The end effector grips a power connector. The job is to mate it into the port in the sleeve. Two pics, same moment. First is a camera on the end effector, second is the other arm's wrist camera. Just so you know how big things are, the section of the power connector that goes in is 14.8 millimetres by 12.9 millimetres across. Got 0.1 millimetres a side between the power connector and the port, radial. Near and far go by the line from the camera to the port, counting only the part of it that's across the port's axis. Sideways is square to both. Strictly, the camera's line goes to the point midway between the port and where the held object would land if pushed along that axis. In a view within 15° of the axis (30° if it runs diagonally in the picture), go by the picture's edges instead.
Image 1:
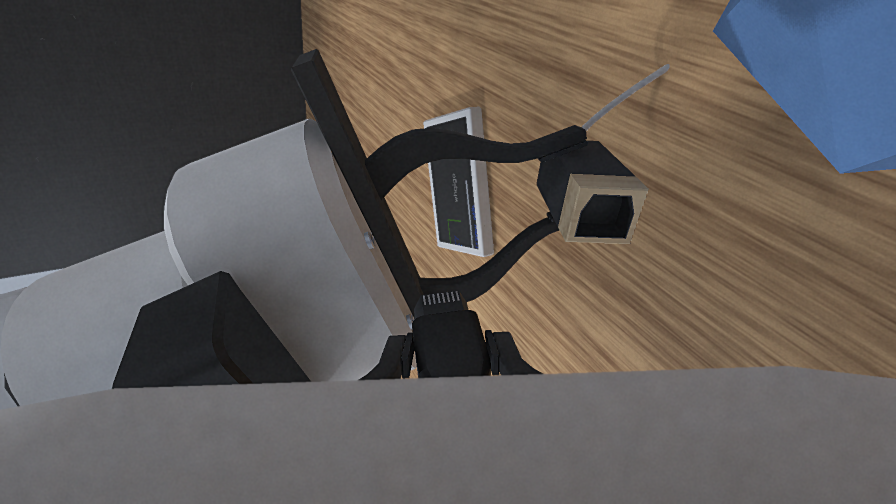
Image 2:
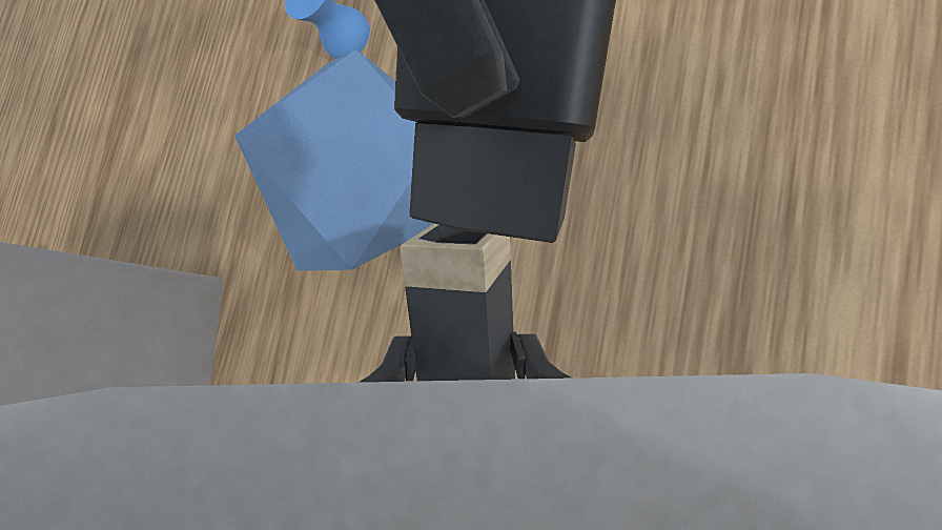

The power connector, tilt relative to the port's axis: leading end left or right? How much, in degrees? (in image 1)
Left, 5°
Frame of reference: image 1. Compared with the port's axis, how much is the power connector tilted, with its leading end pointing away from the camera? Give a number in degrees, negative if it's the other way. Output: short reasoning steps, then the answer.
If it were straight, the power connector would be seen about 40° from end-on
It's seen about 49° from end-on
Its tail end leans 49 - 40 = 9° farther from the camera, so its leading end points closer to the camera
Answer: -9
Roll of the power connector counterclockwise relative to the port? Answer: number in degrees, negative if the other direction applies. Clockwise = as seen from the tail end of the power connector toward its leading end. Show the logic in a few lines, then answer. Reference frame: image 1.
Across its leading end, its midline runs from (414, 311) to (466, 304)
Matched to the port, that would run from (414, 310) to (466, 306)
So it's rolled about 5° counterclockwise
Answer: +5
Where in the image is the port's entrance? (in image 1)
(606, 217)
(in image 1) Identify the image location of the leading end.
(440, 308)
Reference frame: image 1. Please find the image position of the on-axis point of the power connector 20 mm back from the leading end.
(452, 369)
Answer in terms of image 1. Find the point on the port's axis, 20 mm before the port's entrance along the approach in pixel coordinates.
(634, 254)
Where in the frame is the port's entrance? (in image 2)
(457, 232)
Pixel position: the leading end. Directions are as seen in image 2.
(492, 220)
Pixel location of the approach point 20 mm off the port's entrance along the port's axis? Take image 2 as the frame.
(450, 137)
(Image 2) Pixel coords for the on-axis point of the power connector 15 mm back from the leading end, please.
(511, 51)
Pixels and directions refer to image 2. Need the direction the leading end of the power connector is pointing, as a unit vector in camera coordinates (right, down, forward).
[-0.10, 0.96, 0.25]
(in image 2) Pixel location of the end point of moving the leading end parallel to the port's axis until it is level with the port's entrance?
(499, 359)
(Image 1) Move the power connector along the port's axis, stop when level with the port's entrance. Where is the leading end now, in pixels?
(439, 276)
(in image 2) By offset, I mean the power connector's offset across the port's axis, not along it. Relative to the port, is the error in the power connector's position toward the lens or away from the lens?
Toward the lens
